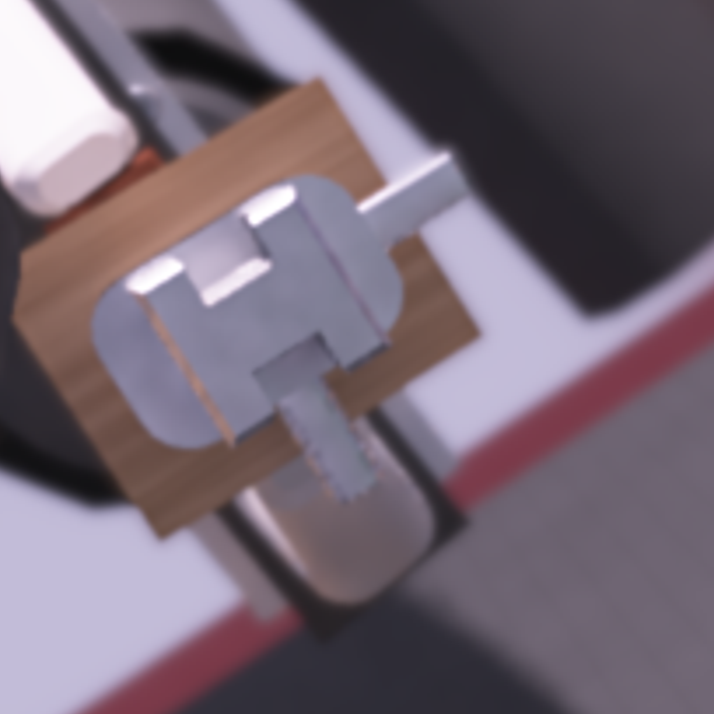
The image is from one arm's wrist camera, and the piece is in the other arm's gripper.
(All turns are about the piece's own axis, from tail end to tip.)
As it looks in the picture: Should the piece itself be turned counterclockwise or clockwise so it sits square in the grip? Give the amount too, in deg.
Counterclockwise, 6°
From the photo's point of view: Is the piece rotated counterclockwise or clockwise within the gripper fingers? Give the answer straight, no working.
Clockwise
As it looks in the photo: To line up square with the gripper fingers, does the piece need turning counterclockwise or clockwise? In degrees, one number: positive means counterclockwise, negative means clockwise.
6
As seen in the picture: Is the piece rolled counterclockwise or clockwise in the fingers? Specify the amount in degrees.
Clockwise, 6°
